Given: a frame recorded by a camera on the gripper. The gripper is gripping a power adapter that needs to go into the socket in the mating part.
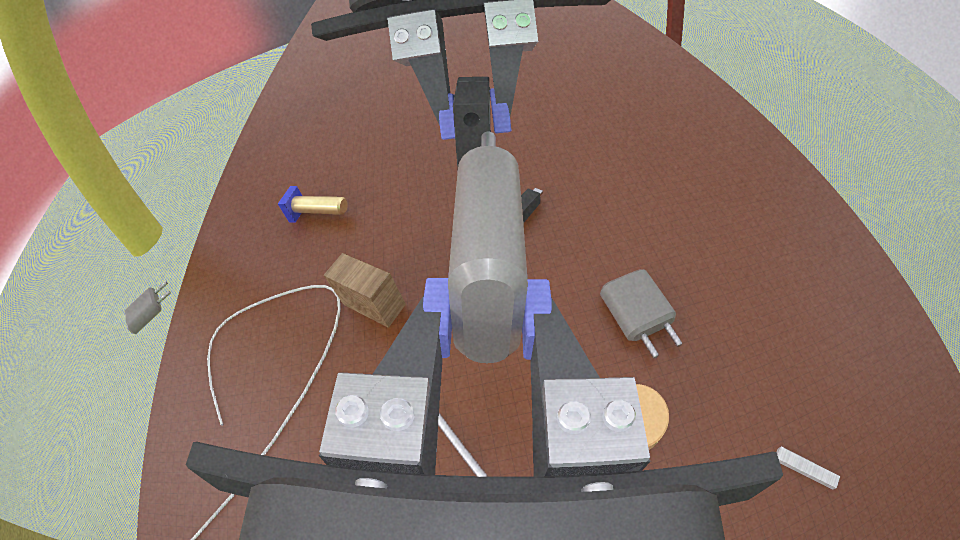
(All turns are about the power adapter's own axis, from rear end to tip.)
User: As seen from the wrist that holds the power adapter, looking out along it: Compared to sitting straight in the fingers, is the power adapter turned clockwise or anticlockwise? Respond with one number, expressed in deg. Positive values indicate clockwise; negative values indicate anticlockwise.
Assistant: 0
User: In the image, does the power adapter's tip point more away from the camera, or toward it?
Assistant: Away
